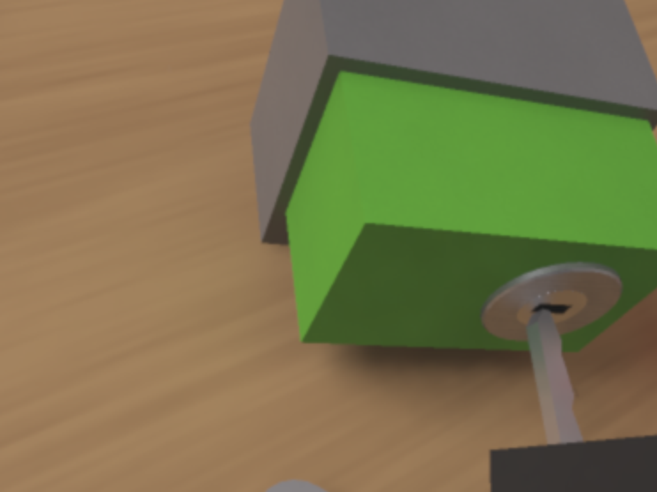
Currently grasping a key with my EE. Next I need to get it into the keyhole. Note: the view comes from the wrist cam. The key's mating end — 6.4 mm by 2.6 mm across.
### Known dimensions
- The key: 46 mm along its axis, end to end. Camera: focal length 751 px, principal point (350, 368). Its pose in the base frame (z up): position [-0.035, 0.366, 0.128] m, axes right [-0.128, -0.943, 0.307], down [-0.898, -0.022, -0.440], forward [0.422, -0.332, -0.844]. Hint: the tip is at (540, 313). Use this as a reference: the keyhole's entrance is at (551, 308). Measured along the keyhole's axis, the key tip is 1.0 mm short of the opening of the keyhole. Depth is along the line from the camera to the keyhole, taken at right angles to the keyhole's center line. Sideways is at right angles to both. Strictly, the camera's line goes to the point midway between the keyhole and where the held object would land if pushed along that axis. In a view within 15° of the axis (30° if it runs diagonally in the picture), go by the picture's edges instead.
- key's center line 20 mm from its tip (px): (561, 419)
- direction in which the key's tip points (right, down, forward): [-0.08, -0.92, 0.37]
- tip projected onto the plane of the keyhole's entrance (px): (539, 308)
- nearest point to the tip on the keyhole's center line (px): (552, 313)

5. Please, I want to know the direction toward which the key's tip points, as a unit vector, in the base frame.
[1.00, -0.03, 0.07]

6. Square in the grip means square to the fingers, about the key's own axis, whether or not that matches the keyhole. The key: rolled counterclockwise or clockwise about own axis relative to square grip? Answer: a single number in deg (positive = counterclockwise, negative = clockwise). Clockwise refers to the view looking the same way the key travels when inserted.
-18

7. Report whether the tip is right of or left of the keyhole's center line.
left

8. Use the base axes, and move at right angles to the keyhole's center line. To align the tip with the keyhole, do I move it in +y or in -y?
-y

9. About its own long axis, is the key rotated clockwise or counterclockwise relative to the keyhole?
clockwise

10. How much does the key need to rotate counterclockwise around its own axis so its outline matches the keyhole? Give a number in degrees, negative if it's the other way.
18

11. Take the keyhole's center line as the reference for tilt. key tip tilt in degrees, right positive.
4

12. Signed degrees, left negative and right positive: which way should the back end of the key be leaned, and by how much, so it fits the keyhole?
+4°
